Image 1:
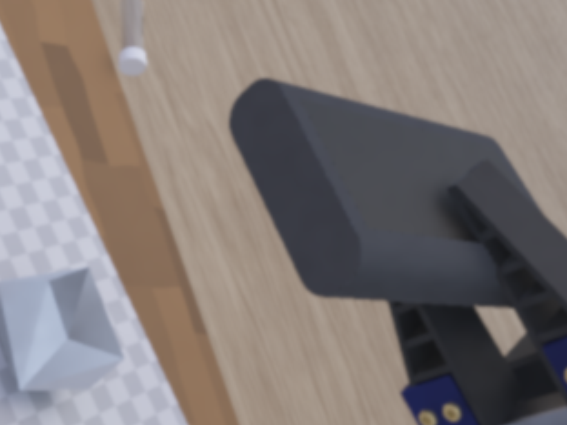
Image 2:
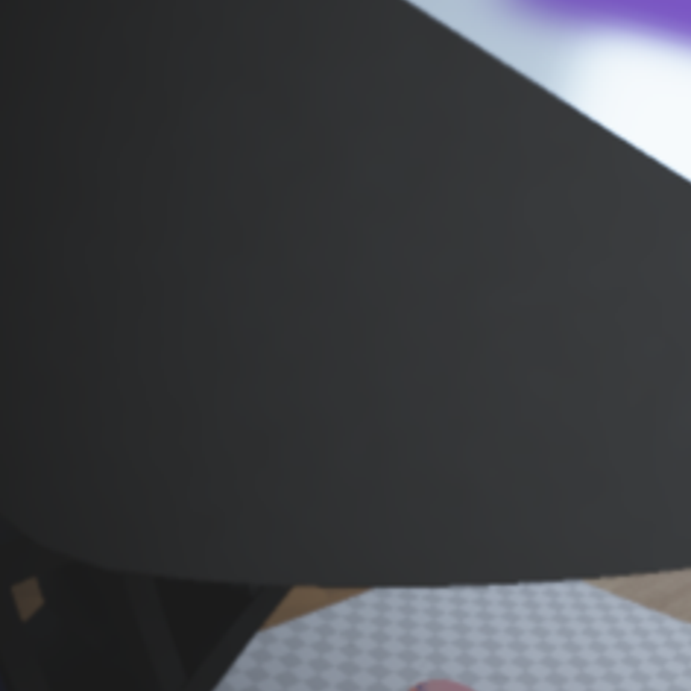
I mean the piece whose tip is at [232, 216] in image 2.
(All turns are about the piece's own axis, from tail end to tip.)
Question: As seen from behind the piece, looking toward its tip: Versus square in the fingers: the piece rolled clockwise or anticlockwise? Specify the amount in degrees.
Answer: Clockwise, 17°
